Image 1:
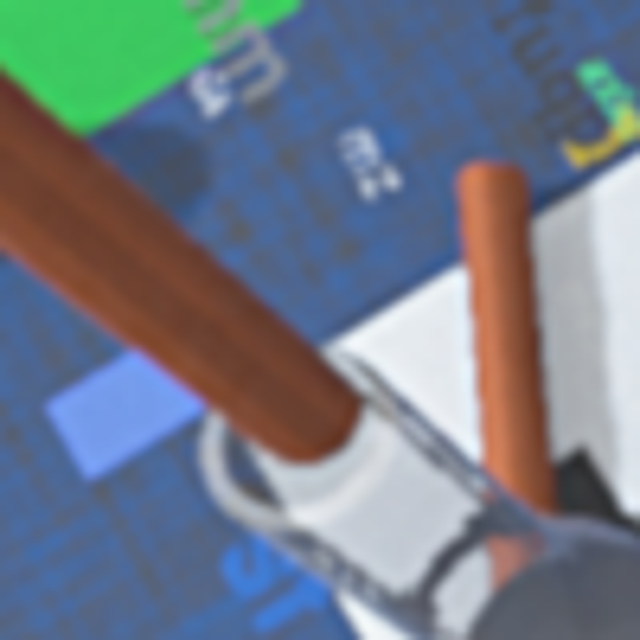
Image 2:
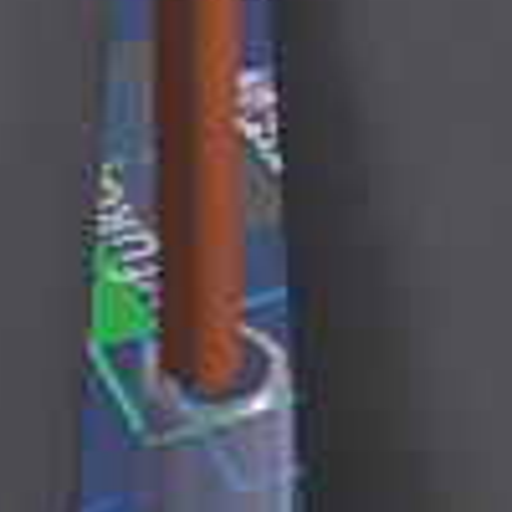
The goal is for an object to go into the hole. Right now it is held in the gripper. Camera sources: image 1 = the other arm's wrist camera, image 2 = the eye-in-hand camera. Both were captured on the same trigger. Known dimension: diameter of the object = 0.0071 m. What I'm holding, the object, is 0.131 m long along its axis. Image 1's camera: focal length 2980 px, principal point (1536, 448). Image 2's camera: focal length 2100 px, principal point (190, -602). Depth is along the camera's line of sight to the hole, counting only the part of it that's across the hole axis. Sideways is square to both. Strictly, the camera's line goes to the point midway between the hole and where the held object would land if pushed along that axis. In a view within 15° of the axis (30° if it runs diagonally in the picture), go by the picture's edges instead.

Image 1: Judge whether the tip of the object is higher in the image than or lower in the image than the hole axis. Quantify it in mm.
higher, 1.4 mm

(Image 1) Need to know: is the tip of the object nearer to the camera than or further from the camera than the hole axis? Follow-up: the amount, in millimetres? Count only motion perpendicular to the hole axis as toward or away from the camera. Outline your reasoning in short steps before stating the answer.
Image 1: tip at (309, 415), hole at (298, 435)
Image 2: tip at (199, 360), hole at (213, 364)
Let g be the gap along the axis, d the offset away from image 1's camera, and s the offset downward in image 1
s ≈ -1.4 mm
In image 1 it looks 0.3 mm out along the axis: 0.52 g + 0.85 d + 0.01 s = 0.3
In image 2 it looks 0.4 mm out along the axis: 0.8 g - 0.46 d + 0.38 s = 0.4
Solving: g = 1.0 mm, d = -0.3 mm
So: nearer, 0.3 mm
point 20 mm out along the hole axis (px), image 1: (151, 316)
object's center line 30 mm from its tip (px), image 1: (78, 222)
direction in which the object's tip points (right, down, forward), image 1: [0.03, 0.34, 0.94]
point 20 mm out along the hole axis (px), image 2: (211, 152)
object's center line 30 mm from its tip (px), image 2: (195, 35)
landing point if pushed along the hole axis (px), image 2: (199, 370)
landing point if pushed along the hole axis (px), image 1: (316, 421)
